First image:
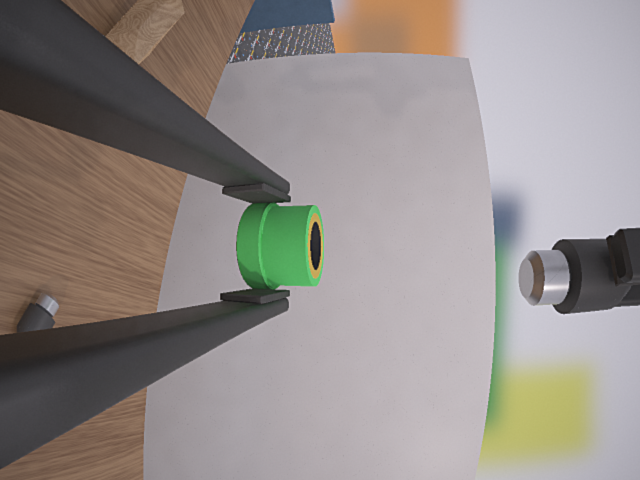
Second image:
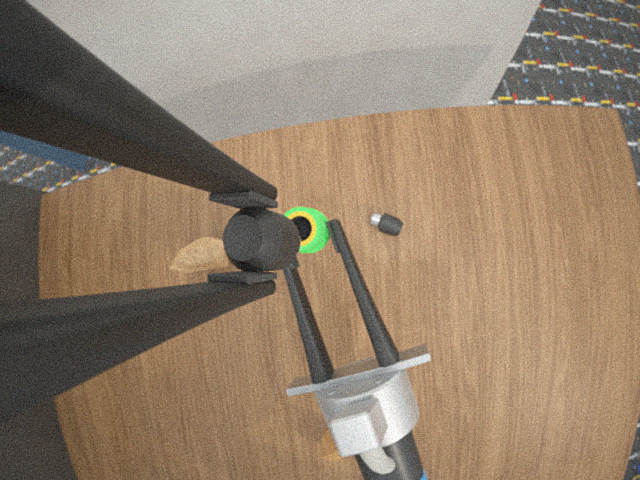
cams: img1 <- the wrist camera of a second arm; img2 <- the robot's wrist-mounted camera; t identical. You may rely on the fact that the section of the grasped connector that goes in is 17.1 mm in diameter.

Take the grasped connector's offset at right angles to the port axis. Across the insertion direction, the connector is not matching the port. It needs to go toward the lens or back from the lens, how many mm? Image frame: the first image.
Back from the lens, 16.8 mm.

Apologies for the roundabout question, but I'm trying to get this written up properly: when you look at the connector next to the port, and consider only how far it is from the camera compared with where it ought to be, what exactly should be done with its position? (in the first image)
Move it farther from the camera

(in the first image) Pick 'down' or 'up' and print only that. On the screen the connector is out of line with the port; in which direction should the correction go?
up

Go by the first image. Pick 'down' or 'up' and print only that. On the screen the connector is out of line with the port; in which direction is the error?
down

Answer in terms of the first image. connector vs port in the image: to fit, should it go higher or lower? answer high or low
high
